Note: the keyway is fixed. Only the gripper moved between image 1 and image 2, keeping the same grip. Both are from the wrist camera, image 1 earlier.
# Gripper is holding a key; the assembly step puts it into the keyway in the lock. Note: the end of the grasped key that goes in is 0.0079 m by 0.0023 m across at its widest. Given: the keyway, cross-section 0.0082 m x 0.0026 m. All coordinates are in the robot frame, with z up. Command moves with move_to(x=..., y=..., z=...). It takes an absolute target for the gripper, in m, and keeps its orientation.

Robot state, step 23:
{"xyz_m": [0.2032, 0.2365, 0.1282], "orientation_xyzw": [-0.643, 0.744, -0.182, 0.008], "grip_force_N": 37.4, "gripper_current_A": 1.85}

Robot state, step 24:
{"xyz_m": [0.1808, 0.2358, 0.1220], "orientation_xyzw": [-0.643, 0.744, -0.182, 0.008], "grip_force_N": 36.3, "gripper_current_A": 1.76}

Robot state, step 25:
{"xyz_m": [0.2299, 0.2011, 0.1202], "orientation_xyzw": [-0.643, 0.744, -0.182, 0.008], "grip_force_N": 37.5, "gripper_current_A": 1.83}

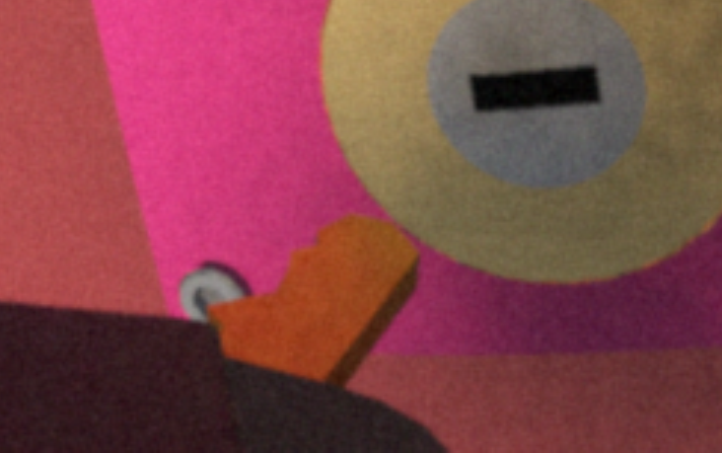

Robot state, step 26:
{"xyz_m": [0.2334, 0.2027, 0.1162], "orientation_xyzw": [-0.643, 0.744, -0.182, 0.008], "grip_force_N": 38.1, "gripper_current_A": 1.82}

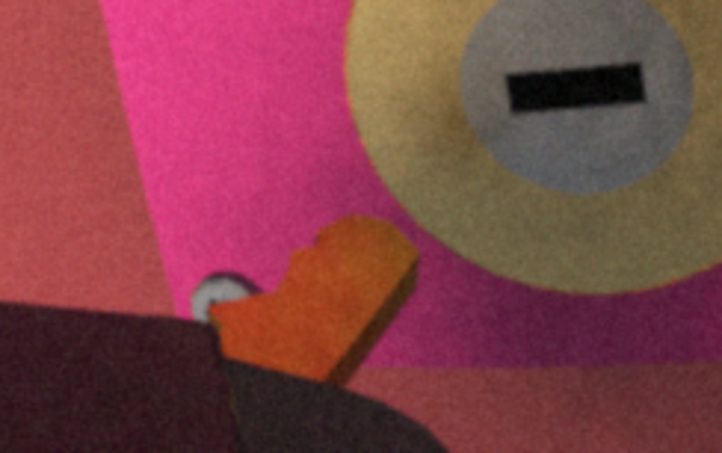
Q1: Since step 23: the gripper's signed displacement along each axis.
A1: [0.0302, -0.0338, -0.0120]
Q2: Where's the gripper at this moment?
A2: [0.2334, 0.2027, 0.1162]
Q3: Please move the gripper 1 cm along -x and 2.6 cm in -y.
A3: move_to(x=0.2234, y=0.1767, z=0.1162)
